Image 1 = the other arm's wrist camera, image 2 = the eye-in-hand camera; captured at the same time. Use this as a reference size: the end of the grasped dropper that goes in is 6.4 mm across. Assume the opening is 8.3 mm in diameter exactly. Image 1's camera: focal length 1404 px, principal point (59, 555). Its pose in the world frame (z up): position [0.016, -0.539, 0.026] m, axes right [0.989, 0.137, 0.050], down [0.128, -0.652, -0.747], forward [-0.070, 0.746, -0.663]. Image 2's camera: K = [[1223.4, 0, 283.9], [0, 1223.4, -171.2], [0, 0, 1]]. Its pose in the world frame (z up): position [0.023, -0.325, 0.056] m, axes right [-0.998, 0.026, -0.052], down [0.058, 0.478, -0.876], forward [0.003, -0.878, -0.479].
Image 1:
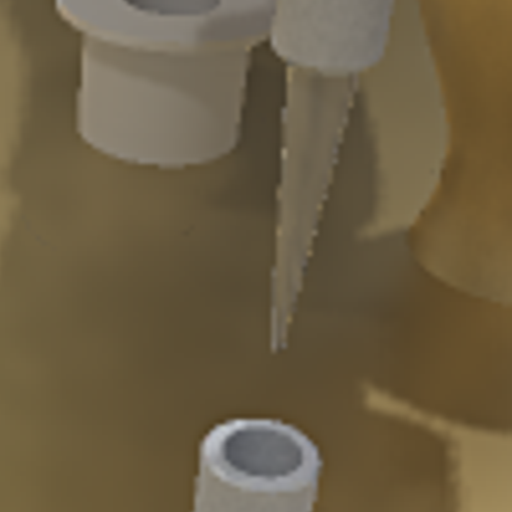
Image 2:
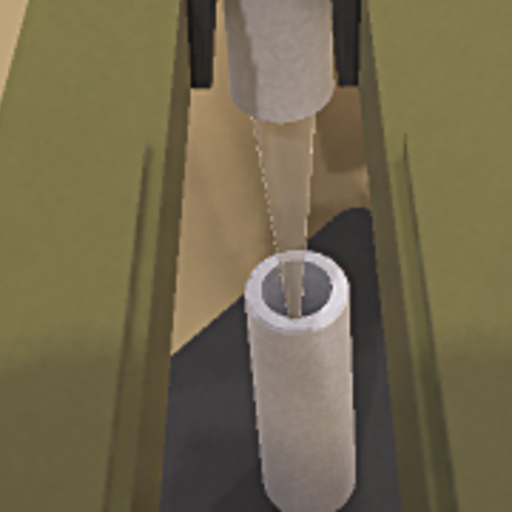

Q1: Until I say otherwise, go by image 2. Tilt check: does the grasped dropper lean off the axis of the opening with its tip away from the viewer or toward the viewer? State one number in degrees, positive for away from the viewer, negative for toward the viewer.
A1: -1
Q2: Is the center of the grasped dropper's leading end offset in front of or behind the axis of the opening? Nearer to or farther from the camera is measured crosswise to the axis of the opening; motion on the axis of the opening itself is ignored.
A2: In front
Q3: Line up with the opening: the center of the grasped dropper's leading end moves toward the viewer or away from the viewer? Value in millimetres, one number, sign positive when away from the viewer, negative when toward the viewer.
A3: +9
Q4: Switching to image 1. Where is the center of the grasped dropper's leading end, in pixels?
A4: (276, 347)
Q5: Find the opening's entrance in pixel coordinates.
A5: (262, 452)
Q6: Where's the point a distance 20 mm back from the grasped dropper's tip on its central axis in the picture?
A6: (306, 167)
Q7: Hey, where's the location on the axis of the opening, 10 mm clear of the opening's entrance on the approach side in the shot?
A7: (277, 369)
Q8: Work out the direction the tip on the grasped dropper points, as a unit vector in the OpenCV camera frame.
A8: [-0.04, 0.74, 0.67]
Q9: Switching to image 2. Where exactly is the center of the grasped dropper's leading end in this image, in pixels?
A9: (294, 317)
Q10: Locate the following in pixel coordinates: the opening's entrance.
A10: (296, 288)
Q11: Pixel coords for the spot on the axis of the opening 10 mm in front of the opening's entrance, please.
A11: (292, 226)
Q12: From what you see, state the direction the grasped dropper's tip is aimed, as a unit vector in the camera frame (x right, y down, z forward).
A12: [0.04, 0.88, 0.47]
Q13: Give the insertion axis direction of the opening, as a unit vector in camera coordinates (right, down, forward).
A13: [0.05, 0.88, 0.48]
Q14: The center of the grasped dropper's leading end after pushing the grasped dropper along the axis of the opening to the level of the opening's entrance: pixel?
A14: (297, 358)
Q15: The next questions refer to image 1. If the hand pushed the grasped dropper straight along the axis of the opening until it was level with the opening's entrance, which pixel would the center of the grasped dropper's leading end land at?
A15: (267, 399)
